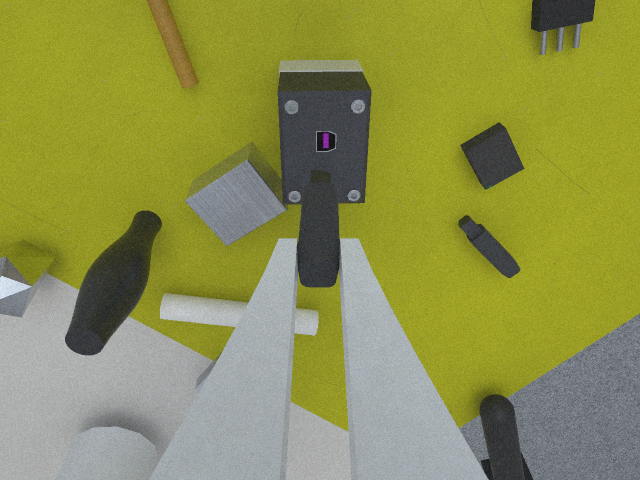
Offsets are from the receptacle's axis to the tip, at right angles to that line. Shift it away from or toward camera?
Toward
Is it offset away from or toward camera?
Away
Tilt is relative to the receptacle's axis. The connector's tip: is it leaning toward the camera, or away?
toward
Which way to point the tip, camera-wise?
Away from the camera.
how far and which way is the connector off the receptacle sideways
3.8 mm left
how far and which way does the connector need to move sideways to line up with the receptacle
3.8 mm right
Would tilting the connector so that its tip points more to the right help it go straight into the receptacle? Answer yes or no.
no
